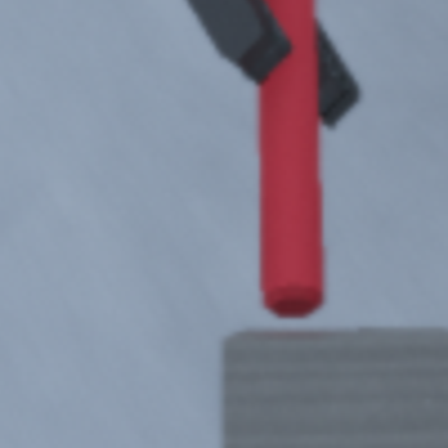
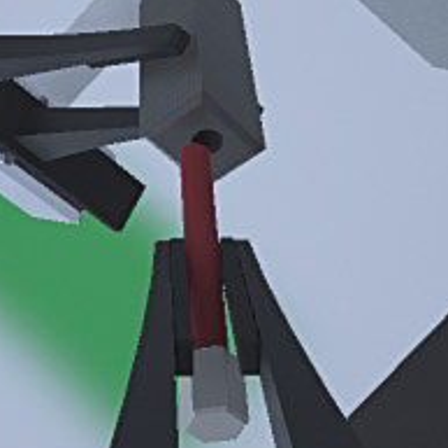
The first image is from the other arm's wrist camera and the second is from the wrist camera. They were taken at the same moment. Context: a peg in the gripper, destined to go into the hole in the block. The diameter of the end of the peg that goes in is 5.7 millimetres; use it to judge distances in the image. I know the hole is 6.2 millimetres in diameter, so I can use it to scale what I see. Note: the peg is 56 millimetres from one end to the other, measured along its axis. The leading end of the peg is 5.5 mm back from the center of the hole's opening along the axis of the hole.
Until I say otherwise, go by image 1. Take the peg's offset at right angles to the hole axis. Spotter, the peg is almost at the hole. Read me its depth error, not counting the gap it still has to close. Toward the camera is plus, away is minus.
+0.8 mm
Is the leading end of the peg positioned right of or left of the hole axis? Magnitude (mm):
left, 3.3 mm
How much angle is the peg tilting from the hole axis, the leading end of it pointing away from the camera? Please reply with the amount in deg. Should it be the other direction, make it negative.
0.0
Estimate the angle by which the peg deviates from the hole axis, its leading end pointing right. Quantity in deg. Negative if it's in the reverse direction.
0.0
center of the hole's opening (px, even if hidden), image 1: (333, 367)
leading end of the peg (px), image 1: (293, 308)
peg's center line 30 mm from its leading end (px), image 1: (286, 29)
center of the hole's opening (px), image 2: (207, 142)
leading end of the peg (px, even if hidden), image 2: (194, 152)
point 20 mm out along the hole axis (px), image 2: (214, 216)
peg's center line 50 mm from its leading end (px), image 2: (212, 388)
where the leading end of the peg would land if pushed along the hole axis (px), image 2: (193, 133)
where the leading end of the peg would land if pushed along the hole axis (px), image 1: (294, 364)
